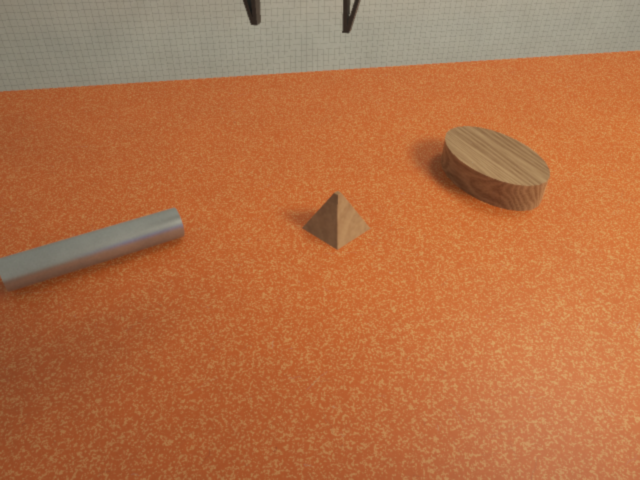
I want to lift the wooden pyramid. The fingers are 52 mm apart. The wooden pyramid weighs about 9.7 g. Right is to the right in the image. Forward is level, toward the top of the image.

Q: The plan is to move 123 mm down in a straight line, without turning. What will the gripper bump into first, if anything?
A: The wooden pyramid
